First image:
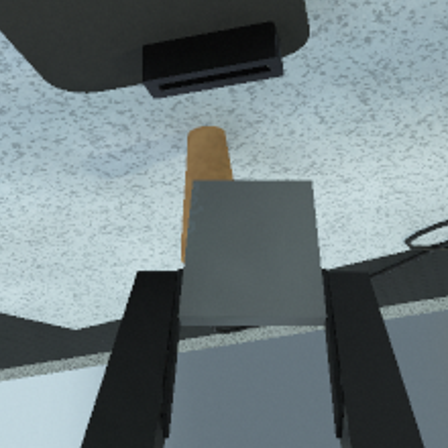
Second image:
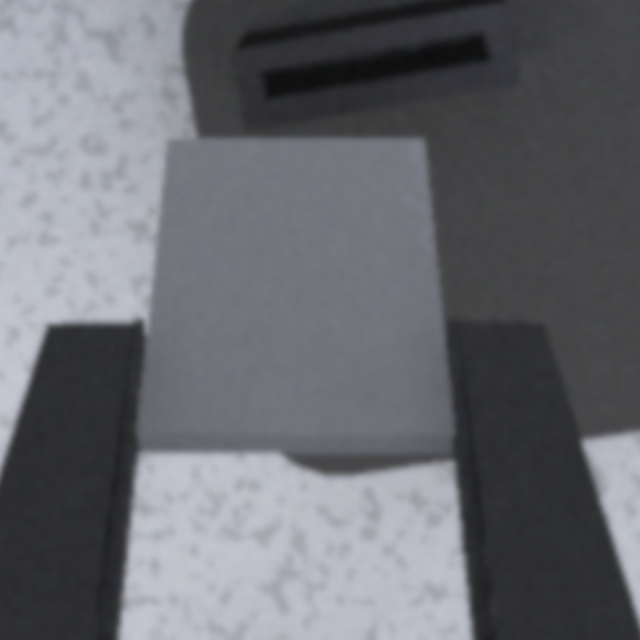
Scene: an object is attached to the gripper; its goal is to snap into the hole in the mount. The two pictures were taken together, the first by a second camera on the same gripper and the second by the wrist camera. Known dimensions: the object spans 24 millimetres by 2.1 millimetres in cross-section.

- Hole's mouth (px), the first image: [214, 78]
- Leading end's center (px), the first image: [252, 183]
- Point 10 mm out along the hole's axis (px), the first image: [217, 119]
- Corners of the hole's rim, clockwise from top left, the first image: [158, 85], [267, 65], [269, 72], [162, 91]
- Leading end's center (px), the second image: [295, 145]
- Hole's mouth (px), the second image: [374, 67]
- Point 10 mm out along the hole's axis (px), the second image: [369, 90]
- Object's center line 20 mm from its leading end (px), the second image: [295, 317]
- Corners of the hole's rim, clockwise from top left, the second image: [260, 73], [483, 33], [489, 62], [265, 101]
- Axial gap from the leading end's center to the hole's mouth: 25 mm
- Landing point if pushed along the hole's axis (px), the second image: [317, 80]
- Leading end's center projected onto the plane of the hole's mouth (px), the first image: [241, 73]
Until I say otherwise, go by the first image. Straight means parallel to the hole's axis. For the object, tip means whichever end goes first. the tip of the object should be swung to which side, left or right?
left
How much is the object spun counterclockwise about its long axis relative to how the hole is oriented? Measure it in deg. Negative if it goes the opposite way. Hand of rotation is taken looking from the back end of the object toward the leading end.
-12.4
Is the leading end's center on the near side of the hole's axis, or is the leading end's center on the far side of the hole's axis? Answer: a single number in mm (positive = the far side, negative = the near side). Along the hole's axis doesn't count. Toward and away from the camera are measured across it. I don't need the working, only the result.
-1
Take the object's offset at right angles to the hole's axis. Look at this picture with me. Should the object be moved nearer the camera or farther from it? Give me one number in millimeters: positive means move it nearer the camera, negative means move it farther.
-1 mm
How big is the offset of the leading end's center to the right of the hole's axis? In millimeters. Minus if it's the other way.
6
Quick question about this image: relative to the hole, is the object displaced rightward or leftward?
It's displaced rightward.
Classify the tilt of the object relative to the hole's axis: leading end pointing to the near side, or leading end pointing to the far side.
Far side
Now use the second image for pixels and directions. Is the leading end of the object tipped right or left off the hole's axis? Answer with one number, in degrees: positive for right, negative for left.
-4.9
